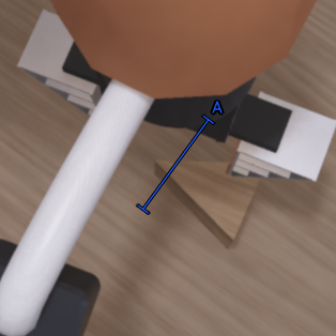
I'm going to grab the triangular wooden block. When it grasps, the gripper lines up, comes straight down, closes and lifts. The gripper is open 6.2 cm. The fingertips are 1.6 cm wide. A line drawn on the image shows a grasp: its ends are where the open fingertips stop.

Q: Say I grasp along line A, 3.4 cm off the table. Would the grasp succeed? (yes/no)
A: yes
